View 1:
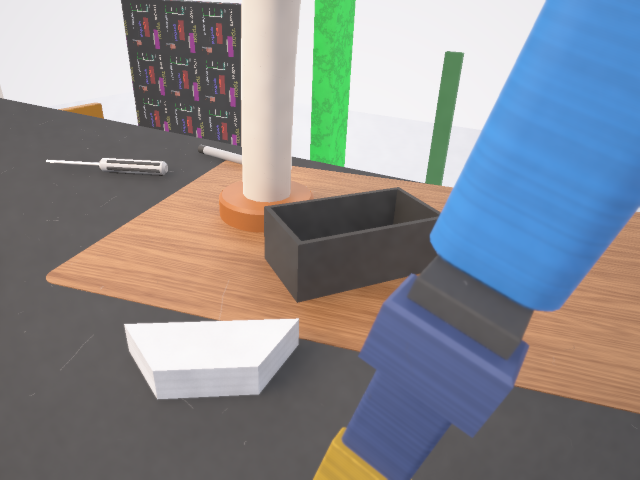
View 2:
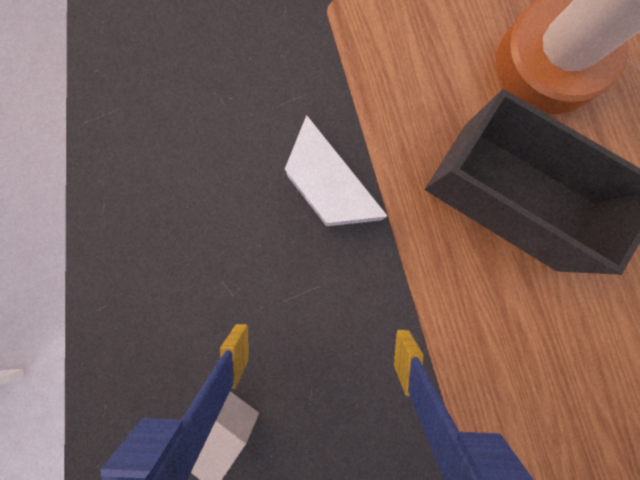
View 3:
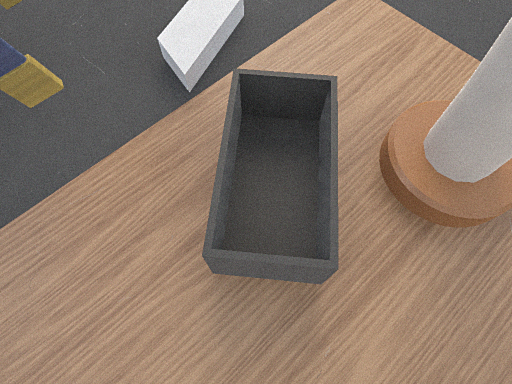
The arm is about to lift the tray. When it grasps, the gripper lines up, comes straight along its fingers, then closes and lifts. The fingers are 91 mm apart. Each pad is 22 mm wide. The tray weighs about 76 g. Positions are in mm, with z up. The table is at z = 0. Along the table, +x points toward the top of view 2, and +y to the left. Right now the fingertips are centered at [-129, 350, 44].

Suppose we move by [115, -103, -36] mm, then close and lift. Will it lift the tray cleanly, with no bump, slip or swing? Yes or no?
Yes

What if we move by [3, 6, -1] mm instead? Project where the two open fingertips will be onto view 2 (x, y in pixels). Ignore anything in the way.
[238, 337] and [384, 343]

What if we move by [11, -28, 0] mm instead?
[293, 324] and [440, 329]
